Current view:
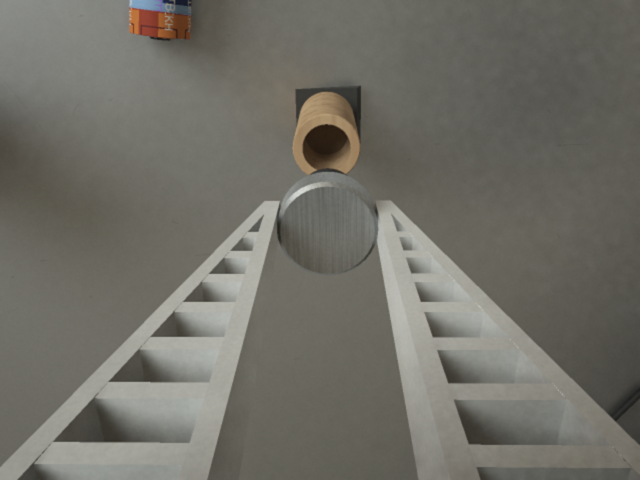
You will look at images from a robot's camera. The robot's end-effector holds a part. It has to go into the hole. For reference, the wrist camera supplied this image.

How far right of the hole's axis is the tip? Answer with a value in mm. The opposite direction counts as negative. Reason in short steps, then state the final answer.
Tip at (327, 195), hole at (326, 148)
Gap along the axis ≈ 59.7 mm
Pushed straight in, it lands at (327, 148)
Its miss has a component of 0.9 px right
Scale that way ≈ 2.41 px/mm
Offset = 0.9 / 2.41 = 0.4 mm
=> 0.4
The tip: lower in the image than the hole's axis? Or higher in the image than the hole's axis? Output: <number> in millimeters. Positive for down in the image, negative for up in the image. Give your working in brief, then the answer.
Tip at (327, 195), hole at (326, 148)
Gap along the axis ≈ 59.7 mm
Pushed straight in, it lands at (327, 148)
Its miss has a component of 0.1 px up in the image
Scale that way ≈ 2.36 px/mm
Offset = 0.1 / 2.36 = 0.0 mm
=> 0.0
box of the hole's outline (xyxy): [302, 124, 350, 171]
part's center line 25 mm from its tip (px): (327, 226)
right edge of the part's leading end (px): (356, 195)
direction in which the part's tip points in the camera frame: [0.03, -0.39, 0.92]
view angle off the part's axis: 19 degrees
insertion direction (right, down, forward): [0.02, -0.39, 0.92]
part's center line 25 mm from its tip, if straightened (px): (327, 226)
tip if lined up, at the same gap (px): (326, 195)
